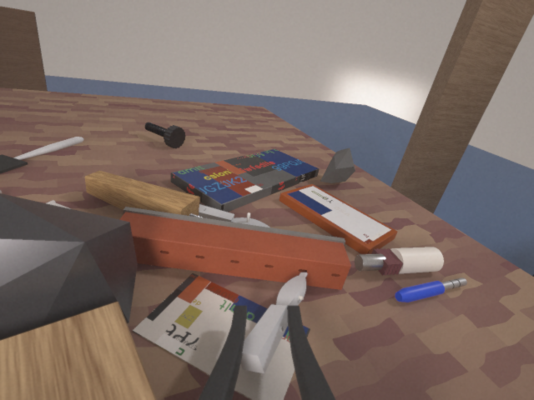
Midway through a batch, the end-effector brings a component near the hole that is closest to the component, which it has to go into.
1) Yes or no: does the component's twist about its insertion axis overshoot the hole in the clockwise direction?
No

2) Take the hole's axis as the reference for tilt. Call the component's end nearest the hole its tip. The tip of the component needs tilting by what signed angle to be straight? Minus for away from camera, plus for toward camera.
+9°

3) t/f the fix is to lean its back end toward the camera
false

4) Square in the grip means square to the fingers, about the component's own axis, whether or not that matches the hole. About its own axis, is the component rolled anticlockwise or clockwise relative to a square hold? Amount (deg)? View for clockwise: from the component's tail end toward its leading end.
Hard to tell from this view: probably between 16 degrees clockwise and 25 degrees anticlockwise. I'd look again from closer, or from another side.

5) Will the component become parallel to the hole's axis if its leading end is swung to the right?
no

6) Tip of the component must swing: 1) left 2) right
1
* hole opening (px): (302,270)
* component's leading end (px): (304,273)
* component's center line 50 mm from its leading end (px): (272,325)
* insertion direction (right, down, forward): [0.00, -0.48, 0.88]
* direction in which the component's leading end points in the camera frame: [0.44, -0.37, 0.82]
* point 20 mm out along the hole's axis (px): (306,292)
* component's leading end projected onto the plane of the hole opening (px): (303,268)
